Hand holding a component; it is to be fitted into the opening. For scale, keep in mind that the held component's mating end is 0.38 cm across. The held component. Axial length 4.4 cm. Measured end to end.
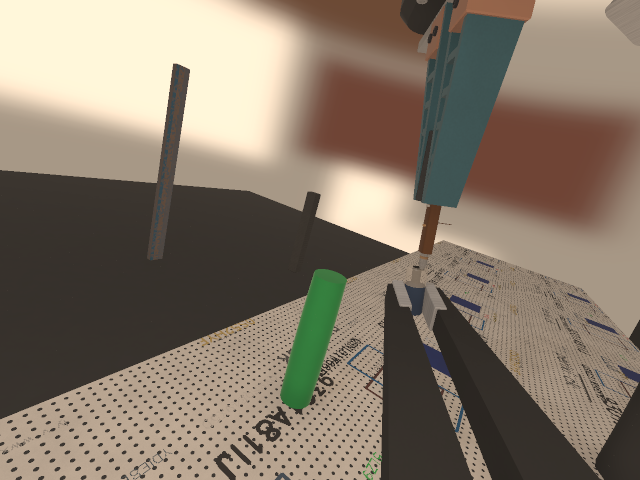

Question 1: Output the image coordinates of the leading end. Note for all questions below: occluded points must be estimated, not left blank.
(421, 268)
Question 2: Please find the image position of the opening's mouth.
(417, 267)
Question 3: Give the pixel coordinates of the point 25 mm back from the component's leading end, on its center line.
(431, 217)
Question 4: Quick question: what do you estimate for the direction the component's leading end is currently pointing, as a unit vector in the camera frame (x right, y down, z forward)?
[-0.14, 0.98, 0.16]
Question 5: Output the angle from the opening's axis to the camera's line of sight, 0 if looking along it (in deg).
74.2°
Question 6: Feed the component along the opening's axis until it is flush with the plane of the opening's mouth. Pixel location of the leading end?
(421, 270)
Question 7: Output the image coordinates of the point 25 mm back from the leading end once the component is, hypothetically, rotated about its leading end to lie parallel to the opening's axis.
(428, 217)
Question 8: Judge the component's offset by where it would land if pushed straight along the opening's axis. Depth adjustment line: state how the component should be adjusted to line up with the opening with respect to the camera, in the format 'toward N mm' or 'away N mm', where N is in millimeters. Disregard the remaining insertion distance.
away 4.6 mm
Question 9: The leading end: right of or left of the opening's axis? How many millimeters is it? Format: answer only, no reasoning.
right, 2.1 mm
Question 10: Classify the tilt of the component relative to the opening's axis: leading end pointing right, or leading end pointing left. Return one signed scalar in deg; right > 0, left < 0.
-3.1
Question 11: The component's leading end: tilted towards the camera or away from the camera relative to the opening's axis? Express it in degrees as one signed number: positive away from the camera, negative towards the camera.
-4.2
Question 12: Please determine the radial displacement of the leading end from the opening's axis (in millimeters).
5.1 mm
